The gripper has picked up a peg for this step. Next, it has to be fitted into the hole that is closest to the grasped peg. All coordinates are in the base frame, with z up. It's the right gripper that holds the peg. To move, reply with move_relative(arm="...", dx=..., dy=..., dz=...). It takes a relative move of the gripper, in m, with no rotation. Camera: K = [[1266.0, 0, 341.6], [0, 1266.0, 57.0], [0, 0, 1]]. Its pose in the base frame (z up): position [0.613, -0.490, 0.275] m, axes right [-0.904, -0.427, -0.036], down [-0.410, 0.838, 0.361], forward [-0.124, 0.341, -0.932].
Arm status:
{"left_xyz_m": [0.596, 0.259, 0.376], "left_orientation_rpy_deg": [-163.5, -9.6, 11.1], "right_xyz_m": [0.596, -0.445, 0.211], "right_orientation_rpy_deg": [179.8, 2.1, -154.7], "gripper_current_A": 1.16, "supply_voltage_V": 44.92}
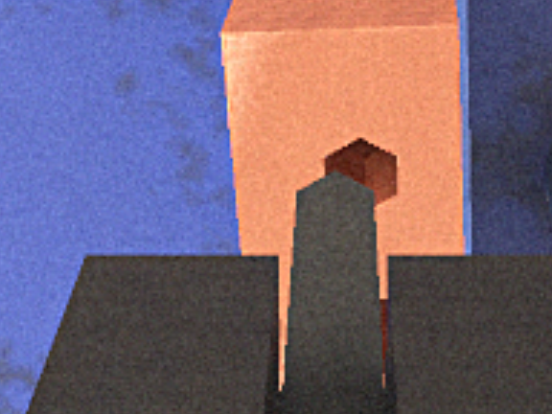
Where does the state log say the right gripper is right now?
[0.596, -0.445, 0.211]

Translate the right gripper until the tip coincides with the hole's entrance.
move_relative(arm="right", dx=-0.004, dy=0.003, dz=-0.015)

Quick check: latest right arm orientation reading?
[179.8, 2.1, -154.7]
